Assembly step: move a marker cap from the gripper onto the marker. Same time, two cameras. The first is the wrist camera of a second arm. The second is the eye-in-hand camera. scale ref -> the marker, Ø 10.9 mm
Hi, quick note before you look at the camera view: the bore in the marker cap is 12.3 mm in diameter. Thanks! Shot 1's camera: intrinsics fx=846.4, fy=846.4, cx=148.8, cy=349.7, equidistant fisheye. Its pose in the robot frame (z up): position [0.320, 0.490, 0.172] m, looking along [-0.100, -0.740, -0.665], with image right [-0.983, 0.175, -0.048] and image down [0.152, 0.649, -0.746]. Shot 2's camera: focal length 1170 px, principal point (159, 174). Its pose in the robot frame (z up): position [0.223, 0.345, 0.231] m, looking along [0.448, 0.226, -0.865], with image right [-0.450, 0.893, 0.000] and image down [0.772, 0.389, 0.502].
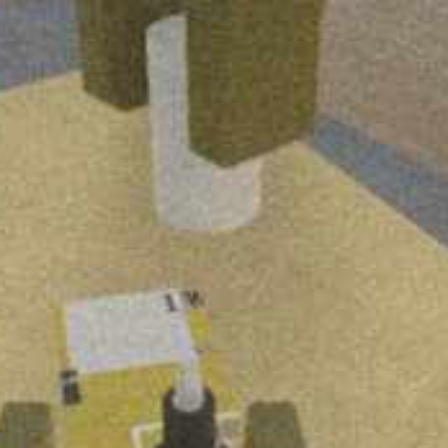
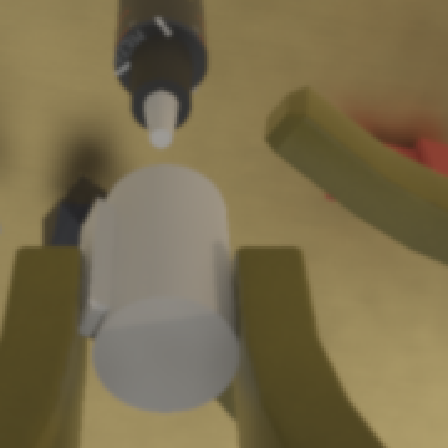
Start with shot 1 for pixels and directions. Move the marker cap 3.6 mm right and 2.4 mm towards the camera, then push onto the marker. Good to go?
Not yet. That move goes the wrong way. Shift the marker cap 3.6 mm left and 2.4 mm towards the camera. Then guide it straight on.
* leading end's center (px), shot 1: (207, 205)
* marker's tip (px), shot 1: (187, 356)
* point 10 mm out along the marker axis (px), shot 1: (186, 312)
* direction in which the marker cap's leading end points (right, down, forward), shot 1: [0.05, 0.75, 0.66]
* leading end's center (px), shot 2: (164, 216)
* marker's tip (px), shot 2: (161, 138)
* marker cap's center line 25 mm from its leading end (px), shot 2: (165, 337)
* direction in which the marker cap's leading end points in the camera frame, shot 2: [0.00, -0.50, 0.86]
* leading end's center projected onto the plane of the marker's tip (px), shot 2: (163, 113)
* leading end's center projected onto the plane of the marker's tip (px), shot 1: (208, 347)
